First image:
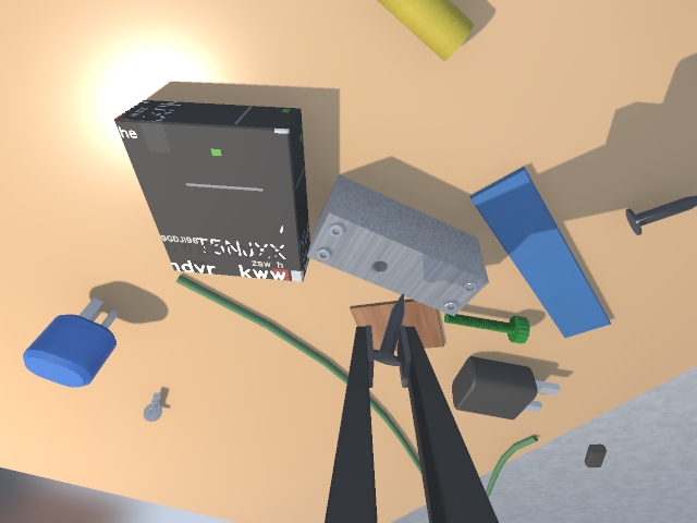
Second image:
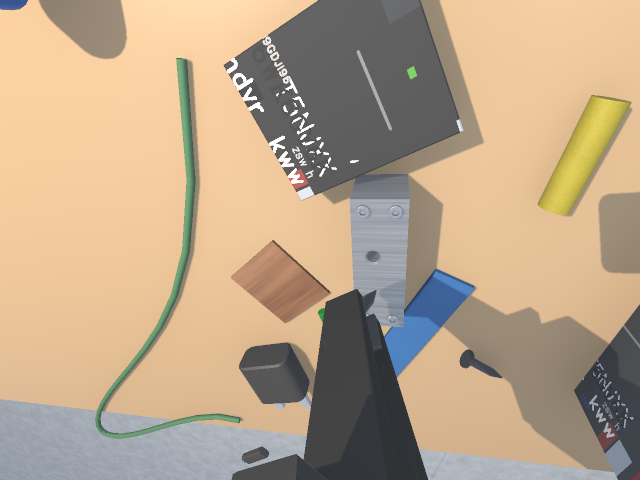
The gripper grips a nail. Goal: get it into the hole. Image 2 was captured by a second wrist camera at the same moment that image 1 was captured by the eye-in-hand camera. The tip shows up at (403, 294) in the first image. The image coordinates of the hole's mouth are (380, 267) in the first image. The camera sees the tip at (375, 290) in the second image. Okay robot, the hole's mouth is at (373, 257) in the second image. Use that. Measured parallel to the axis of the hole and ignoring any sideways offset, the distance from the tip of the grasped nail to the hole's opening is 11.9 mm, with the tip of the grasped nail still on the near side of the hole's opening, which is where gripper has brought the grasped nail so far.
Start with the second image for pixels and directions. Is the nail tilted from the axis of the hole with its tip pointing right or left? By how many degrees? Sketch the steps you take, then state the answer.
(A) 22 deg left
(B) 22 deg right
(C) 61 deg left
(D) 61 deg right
Tip at (375, 290)
10 mm back along its center line: (365, 302)
If it were straight, that would be at (374, 305)
The difference has a component of 9.0 px left
At about 2.43 px/mm, that's 9.0 / 2.43 = 3.7 mm
Its tail end leans asin(3.7 / 10) = 22° that way, so its tip points right
=> B
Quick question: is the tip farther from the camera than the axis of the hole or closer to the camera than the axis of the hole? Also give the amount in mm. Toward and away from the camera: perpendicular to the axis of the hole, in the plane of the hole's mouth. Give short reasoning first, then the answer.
The second image: tip at (375, 290), hole at (373, 257)
The first image: tip at (403, 294), hole at (380, 267)
Let g be the gap along the axis, d the offset away from the second image's camera, and s the offset to the right in the second image
s ≈ 2.6 mm
In the second image it looks 14.3 mm out along the axis: 0.55 g + 0.83 d - 0.01 s = 14.3
In the first image it looks 9.4 mm across the axis (right is positive): 0.87 d + 0.49 s = 9.4
Solving: g = 12.0 mm, d = 9.3 mm
=> 9.3 mm farther
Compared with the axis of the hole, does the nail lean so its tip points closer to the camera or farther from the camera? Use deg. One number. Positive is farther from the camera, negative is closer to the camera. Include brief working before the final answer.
Tip at (375, 290)
10 mm back along its center line: (365, 302)
If it were straight, that would be at (374, 305)
The difference has a component of 0.7 px closer to the camera
At about 1.83 px/mm, that's 0.7 / 1.83 = 0.4 mm
Its tail end leans asin(0.4 / 10) = 2° that way, so its tip points farther from the camera
=> 2
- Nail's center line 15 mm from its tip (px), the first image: (393, 329)
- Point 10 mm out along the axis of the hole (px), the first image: (379, 284)
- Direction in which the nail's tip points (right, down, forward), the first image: [0.31, -0.82, 0.48]
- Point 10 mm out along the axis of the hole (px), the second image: (371, 270)
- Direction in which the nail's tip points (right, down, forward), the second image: [0.54, -0.40, 0.74]
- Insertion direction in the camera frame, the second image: [0.19, -0.51, 0.84]
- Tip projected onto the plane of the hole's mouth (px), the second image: (377, 274)
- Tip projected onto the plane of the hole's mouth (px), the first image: (403, 273)
